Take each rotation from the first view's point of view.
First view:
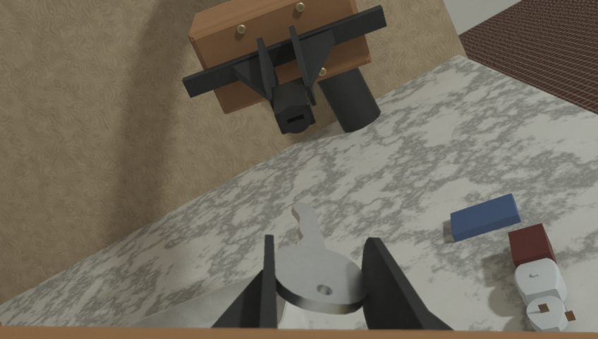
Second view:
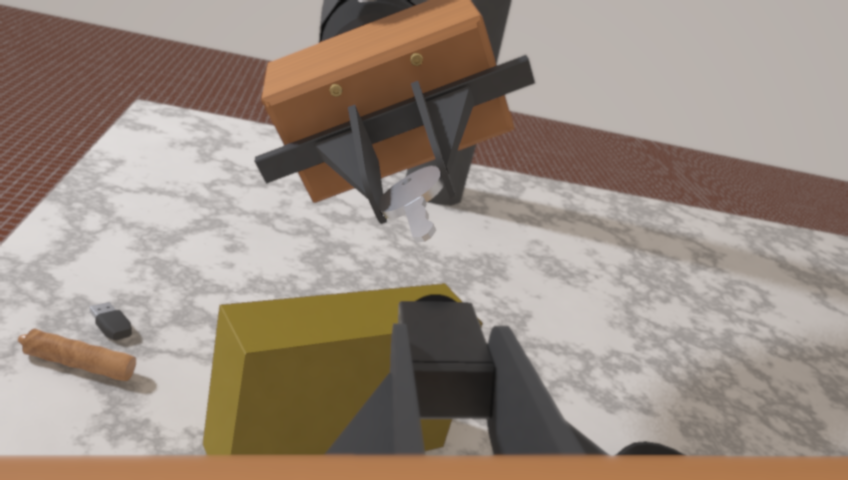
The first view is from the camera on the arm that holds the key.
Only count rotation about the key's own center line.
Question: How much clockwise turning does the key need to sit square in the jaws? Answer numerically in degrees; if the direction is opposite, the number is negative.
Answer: -10.4
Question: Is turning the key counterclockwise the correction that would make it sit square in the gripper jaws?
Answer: Yes
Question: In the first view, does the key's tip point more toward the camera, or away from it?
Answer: Away
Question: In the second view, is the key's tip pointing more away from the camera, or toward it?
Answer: Toward
